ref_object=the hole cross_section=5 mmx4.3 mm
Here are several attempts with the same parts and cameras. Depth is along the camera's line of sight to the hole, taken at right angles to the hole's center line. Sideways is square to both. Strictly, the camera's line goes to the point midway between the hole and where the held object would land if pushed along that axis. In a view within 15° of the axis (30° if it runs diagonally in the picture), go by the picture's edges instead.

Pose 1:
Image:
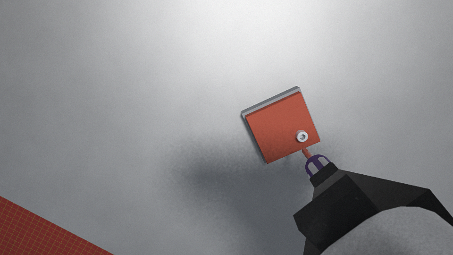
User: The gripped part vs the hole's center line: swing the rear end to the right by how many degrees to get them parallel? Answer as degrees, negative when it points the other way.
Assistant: 1
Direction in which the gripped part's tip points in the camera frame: [0.03, -0.22, 0.97]

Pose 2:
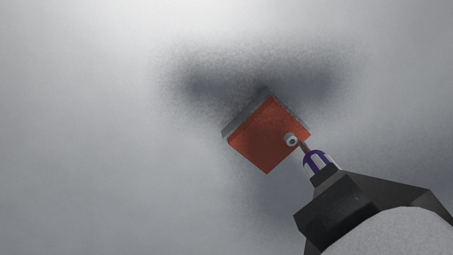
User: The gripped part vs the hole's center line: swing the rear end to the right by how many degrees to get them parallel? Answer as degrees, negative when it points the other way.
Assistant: 0
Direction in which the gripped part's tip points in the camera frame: [0.00, -0.29, 0.96]
